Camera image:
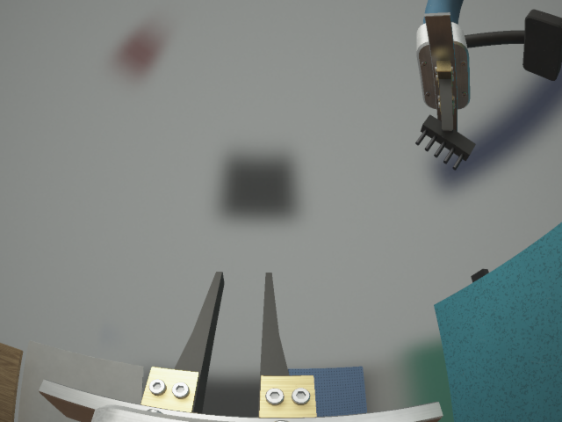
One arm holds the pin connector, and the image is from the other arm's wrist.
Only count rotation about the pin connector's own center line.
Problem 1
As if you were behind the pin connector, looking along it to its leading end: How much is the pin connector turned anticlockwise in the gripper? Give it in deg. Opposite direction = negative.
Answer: 19

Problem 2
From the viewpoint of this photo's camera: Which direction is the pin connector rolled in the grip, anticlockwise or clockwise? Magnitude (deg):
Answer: 19° clockwise
